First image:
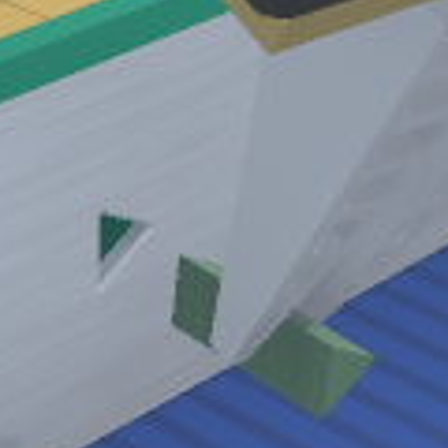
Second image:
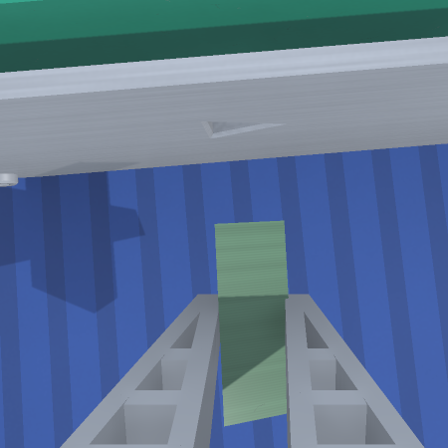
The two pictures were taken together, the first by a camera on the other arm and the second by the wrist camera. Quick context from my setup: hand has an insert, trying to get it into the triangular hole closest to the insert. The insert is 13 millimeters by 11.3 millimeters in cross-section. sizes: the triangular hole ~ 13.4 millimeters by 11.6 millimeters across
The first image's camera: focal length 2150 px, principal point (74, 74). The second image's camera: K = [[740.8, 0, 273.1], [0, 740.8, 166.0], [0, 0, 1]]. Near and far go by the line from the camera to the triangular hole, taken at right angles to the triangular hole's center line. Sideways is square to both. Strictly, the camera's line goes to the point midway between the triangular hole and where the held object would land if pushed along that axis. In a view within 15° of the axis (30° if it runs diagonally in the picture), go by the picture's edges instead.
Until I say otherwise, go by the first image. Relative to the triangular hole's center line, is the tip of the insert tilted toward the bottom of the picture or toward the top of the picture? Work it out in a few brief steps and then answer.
Tip at (192, 282)
30 mm back along its center line: (336, 370)
If it were straight, that would be at (340, 358)
The difference has a component of 12.1 px toward the bottom of the picture
At about 6.76 px/mm, that's 12.1 / 6.76 = 1.8 mm
Its tail end leans asin(1.8 / 30) = 3° that way, so its tip points toward the top of the picture
=> up
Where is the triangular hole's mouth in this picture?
(119, 243)
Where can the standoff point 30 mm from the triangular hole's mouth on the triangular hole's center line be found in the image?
(258, 315)
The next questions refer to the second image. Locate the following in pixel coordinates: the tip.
(239, 223)
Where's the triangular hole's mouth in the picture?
(232, 128)
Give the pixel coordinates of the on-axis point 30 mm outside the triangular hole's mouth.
(245, 306)
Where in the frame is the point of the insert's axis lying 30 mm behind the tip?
(248, 405)
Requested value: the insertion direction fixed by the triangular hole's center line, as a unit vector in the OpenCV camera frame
[-0.08, -0.99, 0.14]
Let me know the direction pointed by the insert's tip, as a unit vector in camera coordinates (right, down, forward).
[-0.05, -0.99, 0.09]
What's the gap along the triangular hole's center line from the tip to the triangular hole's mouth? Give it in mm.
16.2 mm
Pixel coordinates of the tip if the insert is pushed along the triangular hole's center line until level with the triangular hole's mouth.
(232, 128)
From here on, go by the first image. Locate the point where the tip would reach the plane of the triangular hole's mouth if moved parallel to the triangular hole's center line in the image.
(118, 244)
